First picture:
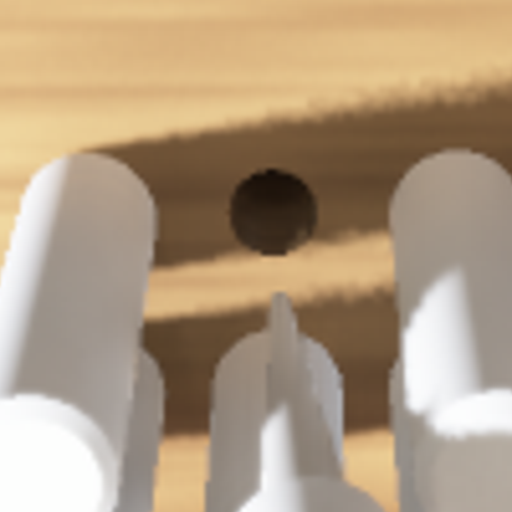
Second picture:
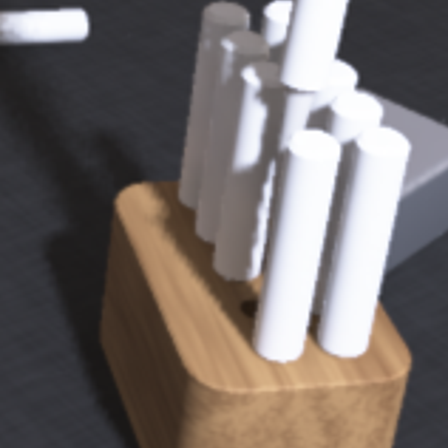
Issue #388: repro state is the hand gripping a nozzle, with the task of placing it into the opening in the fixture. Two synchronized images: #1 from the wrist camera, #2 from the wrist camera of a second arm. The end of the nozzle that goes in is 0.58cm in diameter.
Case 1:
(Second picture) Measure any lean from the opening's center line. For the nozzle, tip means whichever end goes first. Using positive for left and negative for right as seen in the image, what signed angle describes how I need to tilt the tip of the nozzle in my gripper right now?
-2°
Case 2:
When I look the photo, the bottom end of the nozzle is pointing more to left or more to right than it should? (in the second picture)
left
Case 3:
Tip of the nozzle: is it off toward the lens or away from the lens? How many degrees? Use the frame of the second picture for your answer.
Toward the lens, 5°
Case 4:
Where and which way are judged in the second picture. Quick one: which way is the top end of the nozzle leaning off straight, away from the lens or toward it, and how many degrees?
Away from the lens, 5°
